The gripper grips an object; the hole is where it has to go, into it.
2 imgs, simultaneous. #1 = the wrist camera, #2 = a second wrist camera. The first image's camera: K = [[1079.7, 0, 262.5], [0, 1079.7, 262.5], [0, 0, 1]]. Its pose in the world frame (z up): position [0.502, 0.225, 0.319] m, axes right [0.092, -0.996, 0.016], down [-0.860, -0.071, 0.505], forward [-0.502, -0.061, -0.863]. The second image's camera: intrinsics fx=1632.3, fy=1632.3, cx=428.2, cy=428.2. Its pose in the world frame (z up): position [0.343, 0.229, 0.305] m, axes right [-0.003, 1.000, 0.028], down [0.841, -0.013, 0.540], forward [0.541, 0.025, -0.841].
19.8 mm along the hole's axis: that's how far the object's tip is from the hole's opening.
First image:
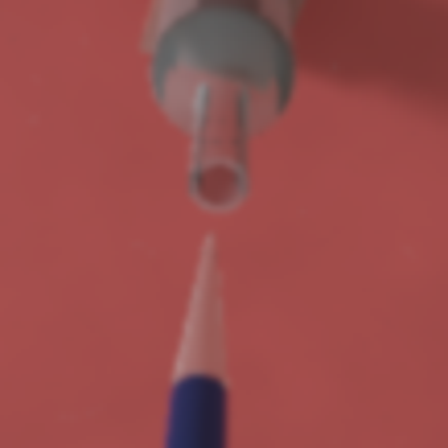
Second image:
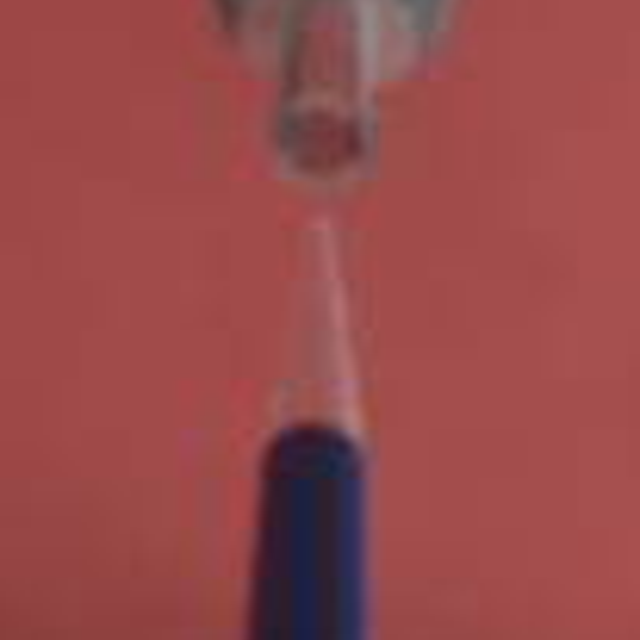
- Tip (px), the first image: [211, 236]
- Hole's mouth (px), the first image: [218, 185]
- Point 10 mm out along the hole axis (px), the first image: [217, 210]
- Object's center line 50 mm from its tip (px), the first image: [197, 425]
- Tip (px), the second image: [321, 222]
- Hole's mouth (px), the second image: [318, 143]
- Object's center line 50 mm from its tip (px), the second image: [310, 512]
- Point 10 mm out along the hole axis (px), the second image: [315, 181]
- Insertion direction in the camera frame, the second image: [-0.03, -0.54, 0.84]
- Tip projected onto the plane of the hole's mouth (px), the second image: [326, 143]
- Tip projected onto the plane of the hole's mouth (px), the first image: [214, 185]
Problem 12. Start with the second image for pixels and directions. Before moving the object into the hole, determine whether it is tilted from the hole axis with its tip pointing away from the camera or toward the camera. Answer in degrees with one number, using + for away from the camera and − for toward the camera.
1
